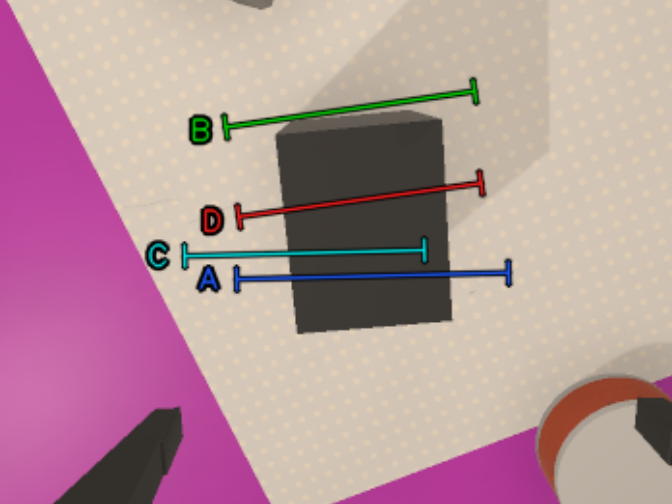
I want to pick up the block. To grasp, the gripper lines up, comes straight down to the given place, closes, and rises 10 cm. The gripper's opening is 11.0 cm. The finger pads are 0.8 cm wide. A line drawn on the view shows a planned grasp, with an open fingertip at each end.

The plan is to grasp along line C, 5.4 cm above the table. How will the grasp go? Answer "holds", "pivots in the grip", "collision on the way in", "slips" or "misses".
collision on the way in
